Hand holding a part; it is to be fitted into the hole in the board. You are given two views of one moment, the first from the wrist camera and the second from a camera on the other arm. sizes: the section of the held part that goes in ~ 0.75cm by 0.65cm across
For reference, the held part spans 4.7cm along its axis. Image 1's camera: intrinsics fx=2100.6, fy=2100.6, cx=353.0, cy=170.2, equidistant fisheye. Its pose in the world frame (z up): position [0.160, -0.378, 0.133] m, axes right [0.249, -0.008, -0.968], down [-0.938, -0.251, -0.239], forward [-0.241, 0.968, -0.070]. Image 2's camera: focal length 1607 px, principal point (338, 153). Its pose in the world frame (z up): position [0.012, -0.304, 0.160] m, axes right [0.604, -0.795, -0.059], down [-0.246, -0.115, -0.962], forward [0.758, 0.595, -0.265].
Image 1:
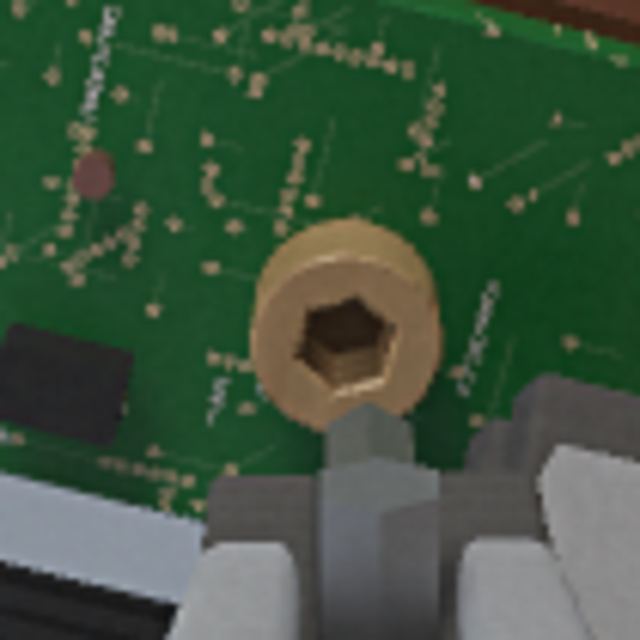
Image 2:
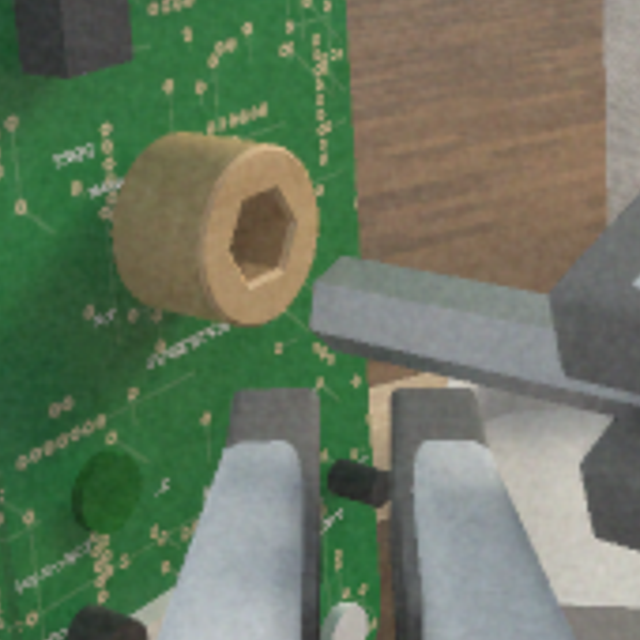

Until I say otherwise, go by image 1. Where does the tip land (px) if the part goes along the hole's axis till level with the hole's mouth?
(366, 398)

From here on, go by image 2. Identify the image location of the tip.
(333, 302)

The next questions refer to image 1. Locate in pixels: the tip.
(368, 444)

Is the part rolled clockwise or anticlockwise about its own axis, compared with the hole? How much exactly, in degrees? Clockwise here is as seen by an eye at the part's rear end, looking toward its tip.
anticlockwise, 15°

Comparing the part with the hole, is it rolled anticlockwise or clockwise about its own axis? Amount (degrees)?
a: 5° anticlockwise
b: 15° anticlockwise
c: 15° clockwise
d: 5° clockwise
b

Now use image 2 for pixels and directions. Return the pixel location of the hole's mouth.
(263, 237)

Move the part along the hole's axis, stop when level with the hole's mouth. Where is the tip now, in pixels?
(236, 281)

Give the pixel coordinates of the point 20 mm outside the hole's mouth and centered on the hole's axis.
(467, 276)

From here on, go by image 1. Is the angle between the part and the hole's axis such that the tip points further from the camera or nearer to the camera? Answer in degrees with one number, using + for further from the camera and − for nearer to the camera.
0

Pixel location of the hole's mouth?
(346, 347)

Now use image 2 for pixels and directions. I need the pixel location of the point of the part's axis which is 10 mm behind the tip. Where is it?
(440, 325)

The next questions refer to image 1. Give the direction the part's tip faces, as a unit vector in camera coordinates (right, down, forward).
[-0.01, -0.25, 0.97]

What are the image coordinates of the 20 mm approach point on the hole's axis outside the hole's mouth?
(347, 440)

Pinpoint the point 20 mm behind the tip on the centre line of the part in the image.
(372, 556)

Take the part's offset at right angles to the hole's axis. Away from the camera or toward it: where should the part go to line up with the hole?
Toward it

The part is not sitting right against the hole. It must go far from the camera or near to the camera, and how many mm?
Near to the camera, by 4.4 mm.
